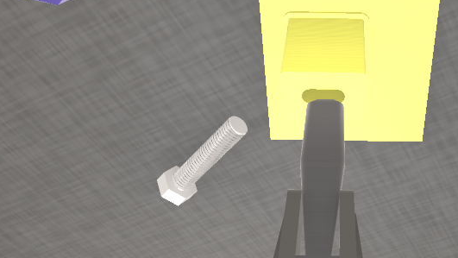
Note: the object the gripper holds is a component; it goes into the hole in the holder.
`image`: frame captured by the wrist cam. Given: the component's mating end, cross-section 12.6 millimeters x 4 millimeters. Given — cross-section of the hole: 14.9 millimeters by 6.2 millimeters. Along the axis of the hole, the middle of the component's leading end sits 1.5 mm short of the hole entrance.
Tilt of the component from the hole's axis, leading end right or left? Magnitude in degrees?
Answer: 0°

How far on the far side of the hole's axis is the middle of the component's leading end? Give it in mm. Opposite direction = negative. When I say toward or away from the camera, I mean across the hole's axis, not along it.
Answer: 1.3

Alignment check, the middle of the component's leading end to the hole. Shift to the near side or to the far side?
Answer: Near side

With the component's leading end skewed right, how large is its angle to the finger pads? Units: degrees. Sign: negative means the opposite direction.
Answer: 0

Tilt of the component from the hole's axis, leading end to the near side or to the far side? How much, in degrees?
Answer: 14° to the far side

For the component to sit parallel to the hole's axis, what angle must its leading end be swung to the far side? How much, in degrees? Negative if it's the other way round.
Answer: -14

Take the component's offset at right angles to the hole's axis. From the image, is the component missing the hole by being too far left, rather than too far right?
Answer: No
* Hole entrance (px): [323, 96]
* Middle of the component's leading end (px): [325, 102]
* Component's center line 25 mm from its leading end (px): [323, 134]
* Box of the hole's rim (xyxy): [301, 89, 344, 103]
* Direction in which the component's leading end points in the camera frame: [-0.01, -0.43, 0.90]
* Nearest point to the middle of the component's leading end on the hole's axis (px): [323, 99]
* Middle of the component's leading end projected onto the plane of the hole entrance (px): [325, 99]
